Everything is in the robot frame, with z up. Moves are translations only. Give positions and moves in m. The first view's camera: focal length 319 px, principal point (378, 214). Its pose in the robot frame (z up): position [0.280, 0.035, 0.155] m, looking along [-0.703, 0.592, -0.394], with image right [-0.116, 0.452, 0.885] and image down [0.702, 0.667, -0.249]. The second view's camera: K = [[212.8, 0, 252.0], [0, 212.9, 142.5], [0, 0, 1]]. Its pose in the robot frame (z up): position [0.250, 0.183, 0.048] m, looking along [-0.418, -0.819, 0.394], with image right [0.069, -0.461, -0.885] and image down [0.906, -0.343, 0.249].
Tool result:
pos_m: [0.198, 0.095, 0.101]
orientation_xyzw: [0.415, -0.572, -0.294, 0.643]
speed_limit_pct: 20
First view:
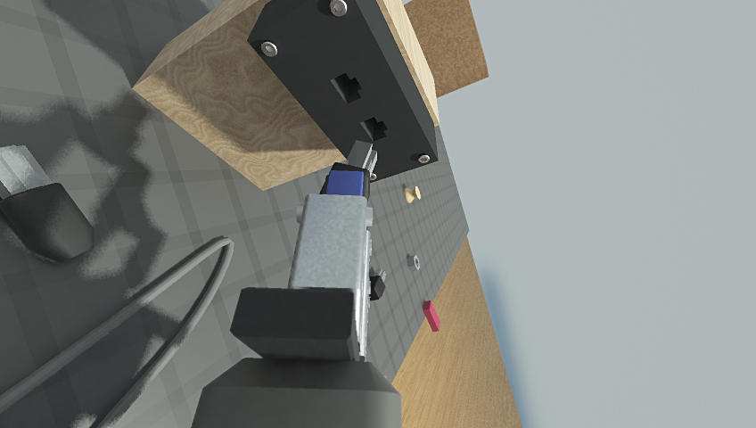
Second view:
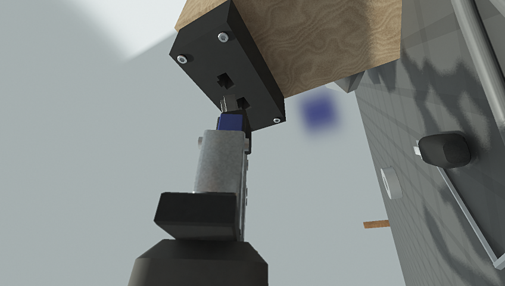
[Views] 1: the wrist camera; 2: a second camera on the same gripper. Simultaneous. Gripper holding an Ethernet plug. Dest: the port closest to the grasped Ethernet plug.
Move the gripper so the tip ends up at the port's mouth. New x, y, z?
[0.182, 0.095, 0.103]
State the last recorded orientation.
[0.415, -0.572, -0.294, 0.643]
